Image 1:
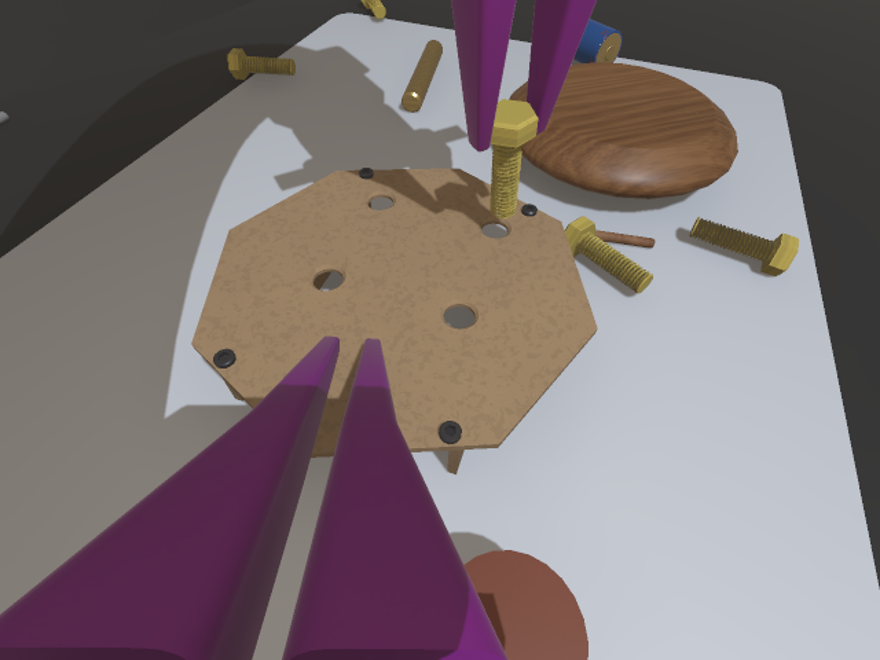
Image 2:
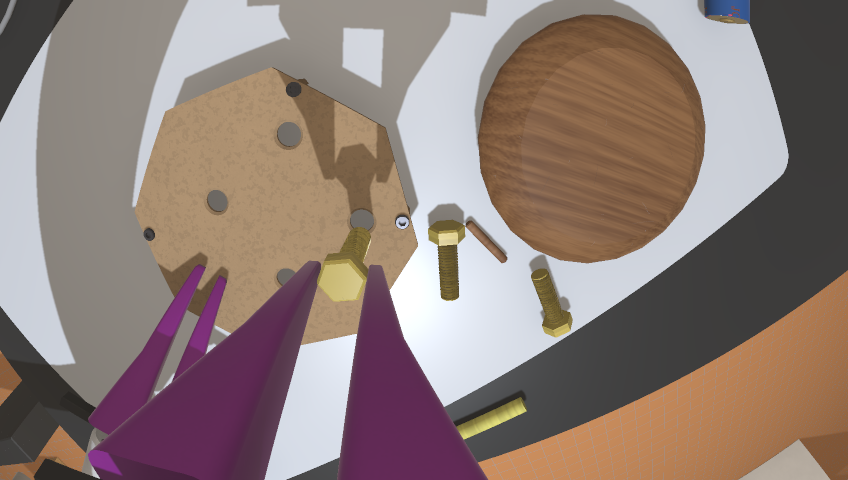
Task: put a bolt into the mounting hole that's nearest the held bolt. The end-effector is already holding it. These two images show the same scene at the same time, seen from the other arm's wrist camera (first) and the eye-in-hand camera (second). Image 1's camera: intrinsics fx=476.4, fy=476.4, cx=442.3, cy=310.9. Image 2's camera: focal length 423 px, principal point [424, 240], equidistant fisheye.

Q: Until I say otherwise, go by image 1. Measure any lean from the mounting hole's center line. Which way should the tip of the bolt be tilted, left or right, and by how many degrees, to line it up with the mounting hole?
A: Left, 3 degrees
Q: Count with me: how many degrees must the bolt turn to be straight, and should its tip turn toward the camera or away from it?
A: 3 degrees, toward the camera.
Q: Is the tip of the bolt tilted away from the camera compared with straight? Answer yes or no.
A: yes
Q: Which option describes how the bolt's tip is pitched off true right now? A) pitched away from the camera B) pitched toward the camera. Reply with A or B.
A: A
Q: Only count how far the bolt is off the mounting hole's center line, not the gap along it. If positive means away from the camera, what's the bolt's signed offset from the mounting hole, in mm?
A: -2.2 mm
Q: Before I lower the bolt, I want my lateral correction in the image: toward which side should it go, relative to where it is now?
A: The left.
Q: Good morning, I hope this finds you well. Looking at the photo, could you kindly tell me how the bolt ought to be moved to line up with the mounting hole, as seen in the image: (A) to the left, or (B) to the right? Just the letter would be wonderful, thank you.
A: A
